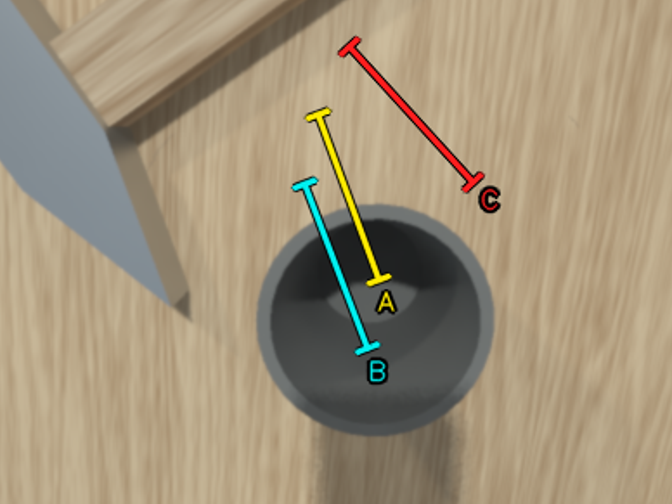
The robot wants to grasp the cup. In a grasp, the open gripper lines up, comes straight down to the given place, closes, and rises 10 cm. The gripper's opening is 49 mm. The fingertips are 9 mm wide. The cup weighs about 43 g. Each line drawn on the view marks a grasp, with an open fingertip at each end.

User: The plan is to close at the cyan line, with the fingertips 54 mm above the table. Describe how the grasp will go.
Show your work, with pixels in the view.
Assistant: Open fingertips: [304, 184] and [367, 348]
Way in: clear.
The fingers overlap it by 27 mm from their tips.
Width at the pads: 7 mm
Once gripped, the pads press on it about 5° from head-on.
Weight: about 43 g
Center of mass: [372, 292], 27 mm horizontally from the middle of where it's gripped
The pads can hold that.
Answer: It's held firmly, and lifts cleanly.
